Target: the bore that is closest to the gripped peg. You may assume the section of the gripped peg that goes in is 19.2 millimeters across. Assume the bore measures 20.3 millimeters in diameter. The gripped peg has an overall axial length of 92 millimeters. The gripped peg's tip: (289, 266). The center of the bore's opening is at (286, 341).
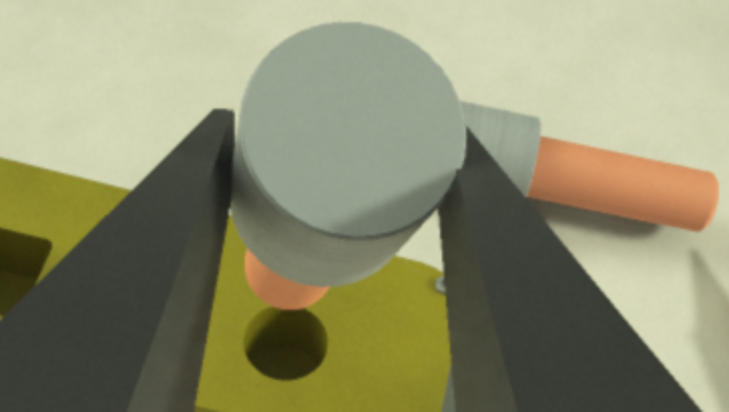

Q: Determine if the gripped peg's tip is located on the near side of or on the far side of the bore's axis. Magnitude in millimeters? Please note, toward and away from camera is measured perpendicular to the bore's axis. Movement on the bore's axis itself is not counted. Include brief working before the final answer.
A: Bottom at (289, 266), bore at (286, 341)
Gap along the axis ≈ 32.2 mm
Pushed straight in, it lands at (283, 334)
Its miss has a component of 7.4 px to the far side
Scale that way ≈ 3.75 px/mm
Offset = 7.4 / 3.75 = 2.0 mm
=> 2.0 mm to the far side

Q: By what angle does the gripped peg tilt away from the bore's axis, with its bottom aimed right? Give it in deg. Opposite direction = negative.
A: -4

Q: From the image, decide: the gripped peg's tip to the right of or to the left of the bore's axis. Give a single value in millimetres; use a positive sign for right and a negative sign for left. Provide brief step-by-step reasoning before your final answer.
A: Bottom at (289, 266), bore at (286, 341)
Gap along the axis ≈ 32.2 mm
Pushed straight in, it lands at (283, 334)
Its miss has a component of 3.1 px left
Scale that way ≈ 4.18 px/mm
Offset = 3.1 / 4.18 = 0.7 mm
=> -0.7

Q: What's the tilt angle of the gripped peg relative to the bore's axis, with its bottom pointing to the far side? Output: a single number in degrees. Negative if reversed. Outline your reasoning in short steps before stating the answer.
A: Bottom at (289, 266)
50 mm back along its center line: (317, 208)
If it were straight, that would be at (301, 122)
The difference has a component of 74.4 px to the near side
At about 4.75 px/mm, that's 74.4 / 4.75 = 15.7 mm
Its upper end leans asin(15.7 / 50) = 18° that way, so its bottom points to the far side
=> 18
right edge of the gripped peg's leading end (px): (324, 270)
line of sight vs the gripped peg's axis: 13 degrees
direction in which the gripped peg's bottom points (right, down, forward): [-0.19, 0.22, 0.96]
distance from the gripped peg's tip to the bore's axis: 2.1 mm
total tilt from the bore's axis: 19 degrees
